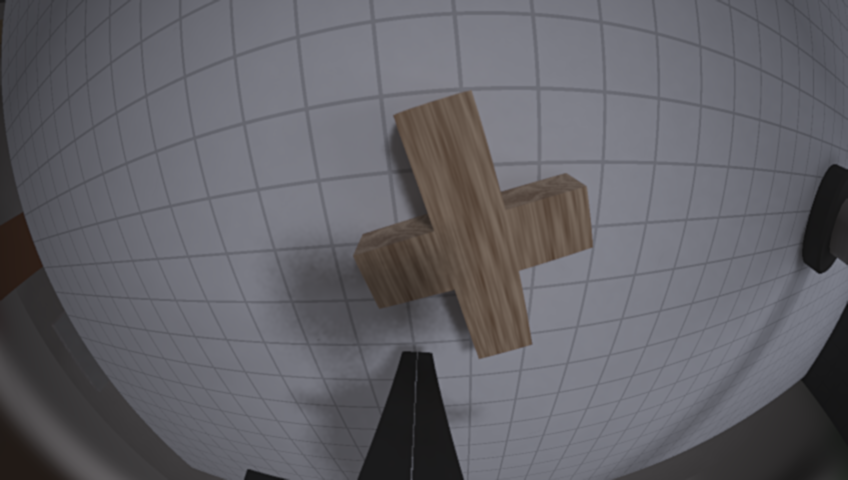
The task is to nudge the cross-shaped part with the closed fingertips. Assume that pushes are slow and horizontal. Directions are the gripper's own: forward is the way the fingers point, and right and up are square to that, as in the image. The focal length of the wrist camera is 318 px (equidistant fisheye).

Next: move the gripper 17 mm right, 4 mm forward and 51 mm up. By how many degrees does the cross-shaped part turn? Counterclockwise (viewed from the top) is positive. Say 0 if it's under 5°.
0
